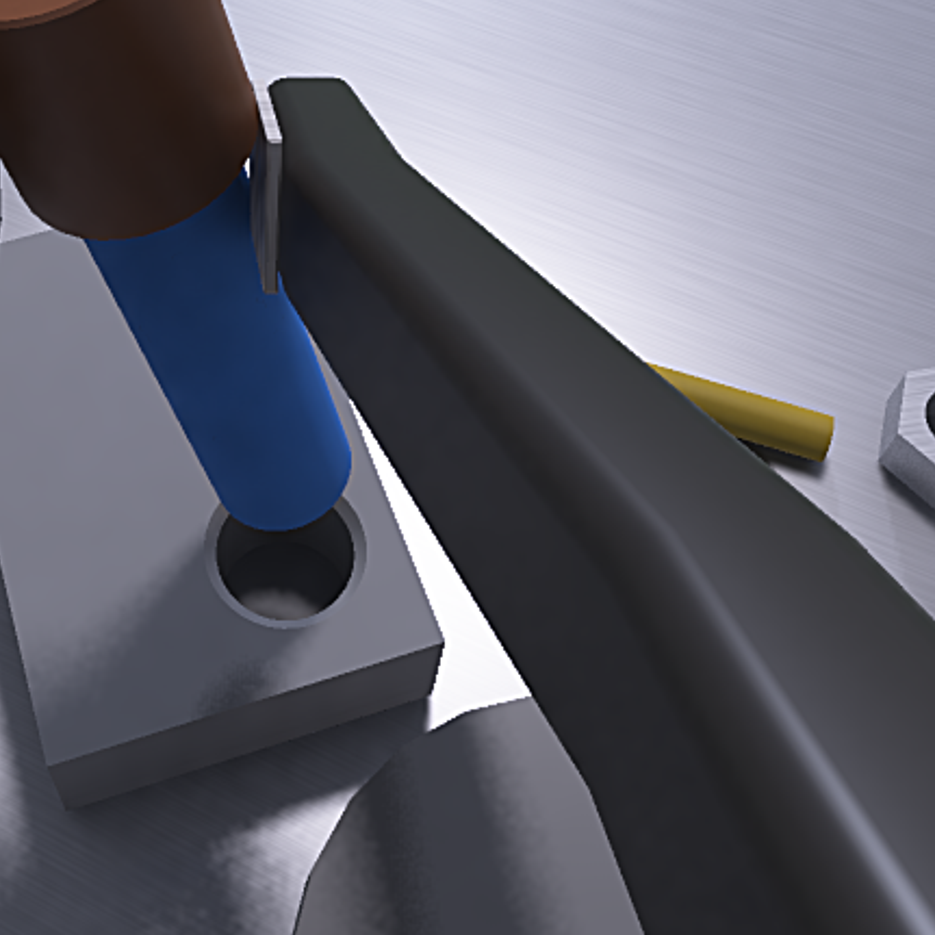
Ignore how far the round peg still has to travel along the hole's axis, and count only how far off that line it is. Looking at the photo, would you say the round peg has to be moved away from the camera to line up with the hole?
No
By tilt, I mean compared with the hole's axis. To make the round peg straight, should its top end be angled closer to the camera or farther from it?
It should be angled closer to the camera.
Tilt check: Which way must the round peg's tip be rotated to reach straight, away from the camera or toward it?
The tip must be rotated 4.1° away from the camera.
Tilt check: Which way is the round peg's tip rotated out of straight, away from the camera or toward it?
The tip is rotated 4.1° toward the camera.
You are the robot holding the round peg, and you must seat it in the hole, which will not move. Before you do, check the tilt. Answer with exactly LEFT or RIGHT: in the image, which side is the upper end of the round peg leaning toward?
LEFT
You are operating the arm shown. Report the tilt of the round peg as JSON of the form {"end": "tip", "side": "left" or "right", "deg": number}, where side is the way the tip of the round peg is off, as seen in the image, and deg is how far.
{"end": "tip", "side": "right", "deg": 12.8}
